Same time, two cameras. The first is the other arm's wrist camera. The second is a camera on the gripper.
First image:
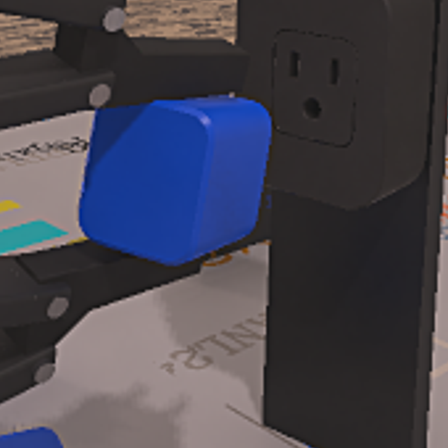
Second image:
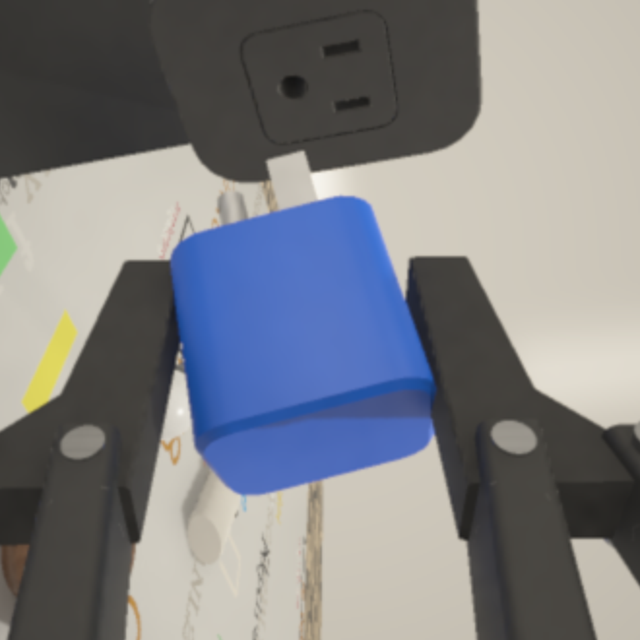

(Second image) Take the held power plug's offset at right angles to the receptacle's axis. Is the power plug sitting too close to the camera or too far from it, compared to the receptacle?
Too far
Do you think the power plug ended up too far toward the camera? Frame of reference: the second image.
No
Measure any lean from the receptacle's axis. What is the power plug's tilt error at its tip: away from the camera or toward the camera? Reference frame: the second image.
The tip is off by 10° toward the camera.
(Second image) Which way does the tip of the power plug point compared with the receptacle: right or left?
Left
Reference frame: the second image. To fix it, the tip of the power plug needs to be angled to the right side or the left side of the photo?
It needs to be angled to the right side.
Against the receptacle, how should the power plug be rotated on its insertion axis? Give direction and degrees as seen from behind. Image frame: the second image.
Anticlockwise 3°
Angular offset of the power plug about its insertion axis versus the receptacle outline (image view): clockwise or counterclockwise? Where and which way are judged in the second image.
clockwise
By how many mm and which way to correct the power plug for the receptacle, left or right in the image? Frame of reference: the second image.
10 mm right
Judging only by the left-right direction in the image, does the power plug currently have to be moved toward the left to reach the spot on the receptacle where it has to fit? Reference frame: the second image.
No
